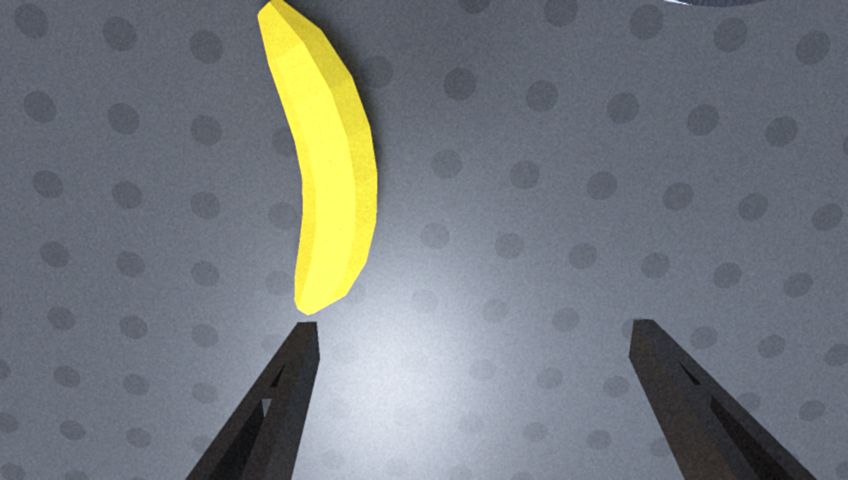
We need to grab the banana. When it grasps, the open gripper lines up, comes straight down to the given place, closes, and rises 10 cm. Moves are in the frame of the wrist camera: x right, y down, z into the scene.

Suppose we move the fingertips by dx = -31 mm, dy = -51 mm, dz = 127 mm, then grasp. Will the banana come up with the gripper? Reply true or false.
true

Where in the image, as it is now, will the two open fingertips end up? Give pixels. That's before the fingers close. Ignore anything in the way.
[295, 174] and [461, 173]

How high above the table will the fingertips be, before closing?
9 mm
